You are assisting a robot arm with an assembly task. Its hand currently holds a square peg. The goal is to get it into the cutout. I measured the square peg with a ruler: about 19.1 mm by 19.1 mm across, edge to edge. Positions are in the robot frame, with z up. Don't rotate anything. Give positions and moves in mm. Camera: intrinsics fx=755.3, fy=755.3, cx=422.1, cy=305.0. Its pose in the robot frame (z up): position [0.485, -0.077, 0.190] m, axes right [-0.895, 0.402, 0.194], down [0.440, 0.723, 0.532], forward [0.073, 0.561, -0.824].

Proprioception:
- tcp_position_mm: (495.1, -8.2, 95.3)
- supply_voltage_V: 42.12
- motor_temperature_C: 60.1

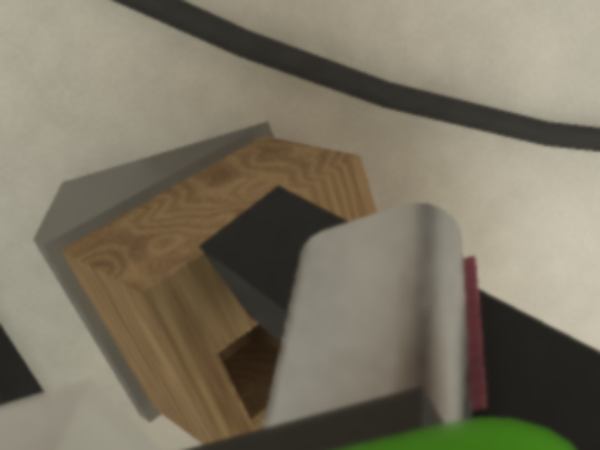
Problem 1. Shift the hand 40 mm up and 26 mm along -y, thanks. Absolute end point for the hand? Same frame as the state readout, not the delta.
(495.1, -34.2, 135.3)

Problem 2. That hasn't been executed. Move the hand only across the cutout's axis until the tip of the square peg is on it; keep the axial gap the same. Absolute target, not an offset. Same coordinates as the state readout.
(504.4, 17.8, 98.2)
